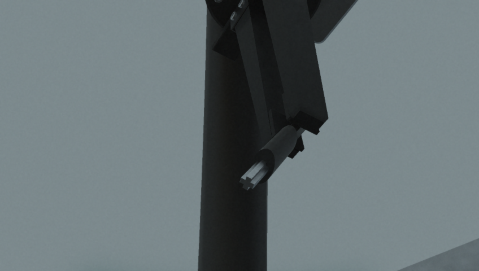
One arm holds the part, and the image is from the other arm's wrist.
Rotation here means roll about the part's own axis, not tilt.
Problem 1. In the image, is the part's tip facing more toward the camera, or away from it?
Toward
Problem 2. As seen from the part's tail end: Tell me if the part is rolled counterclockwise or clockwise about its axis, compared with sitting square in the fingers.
Clockwise
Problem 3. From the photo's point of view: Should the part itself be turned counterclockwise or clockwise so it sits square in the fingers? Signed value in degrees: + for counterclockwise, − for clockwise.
-17
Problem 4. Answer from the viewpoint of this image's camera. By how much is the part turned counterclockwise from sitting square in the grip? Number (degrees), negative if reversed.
+17
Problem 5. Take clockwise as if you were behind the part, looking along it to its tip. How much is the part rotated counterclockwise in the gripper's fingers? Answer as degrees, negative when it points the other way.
-17
